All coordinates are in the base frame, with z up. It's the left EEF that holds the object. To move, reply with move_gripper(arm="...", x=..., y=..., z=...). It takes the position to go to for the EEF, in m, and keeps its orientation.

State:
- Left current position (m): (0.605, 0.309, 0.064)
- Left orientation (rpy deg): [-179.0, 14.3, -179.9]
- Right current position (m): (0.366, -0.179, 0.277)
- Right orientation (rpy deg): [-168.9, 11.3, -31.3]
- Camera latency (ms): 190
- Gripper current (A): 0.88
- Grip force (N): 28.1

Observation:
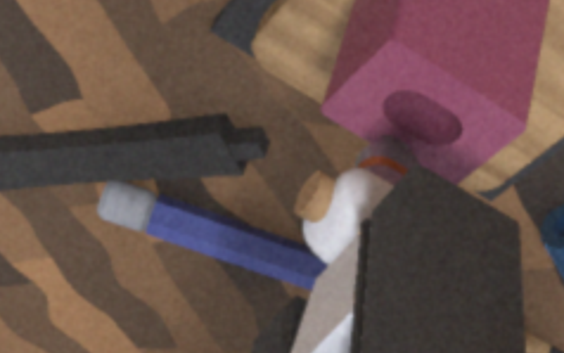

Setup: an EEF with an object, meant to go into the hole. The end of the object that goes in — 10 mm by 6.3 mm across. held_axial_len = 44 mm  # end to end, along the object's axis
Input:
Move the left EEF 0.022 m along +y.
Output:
move_gripper(arm="left", x=0.605, y=0.331, z=0.064)
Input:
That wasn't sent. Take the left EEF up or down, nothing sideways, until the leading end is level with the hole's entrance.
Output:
move_gripper(arm="left", x=0.605, y=0.309, z=0.063)
